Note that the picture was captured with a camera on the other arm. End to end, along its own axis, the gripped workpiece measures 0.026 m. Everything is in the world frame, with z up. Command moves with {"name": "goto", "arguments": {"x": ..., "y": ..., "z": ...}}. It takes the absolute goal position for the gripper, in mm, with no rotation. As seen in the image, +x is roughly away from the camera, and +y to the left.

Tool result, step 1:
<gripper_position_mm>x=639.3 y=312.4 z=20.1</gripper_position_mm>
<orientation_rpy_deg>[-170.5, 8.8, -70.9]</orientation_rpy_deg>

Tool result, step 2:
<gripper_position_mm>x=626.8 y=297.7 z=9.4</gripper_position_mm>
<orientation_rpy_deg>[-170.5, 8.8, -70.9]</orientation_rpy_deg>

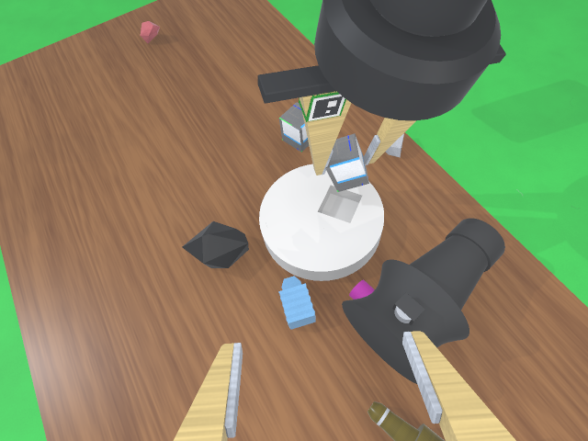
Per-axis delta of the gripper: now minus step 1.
x=-12.5 y=-14.7 z=-10.7
